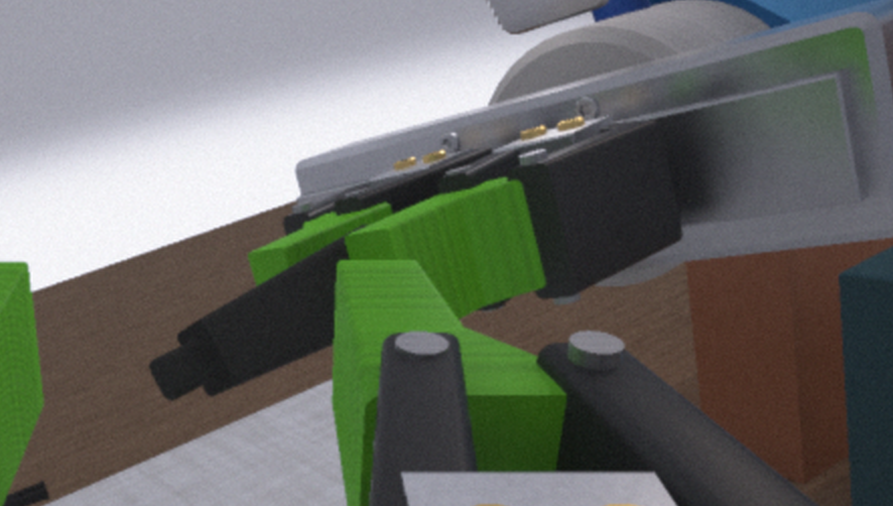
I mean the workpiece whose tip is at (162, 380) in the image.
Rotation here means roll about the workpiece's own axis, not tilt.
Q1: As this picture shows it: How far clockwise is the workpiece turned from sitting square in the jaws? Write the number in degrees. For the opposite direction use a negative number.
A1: -17
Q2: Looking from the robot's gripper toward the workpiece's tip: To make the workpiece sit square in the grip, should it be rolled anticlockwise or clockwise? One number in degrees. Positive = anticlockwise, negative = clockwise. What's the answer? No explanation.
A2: +17
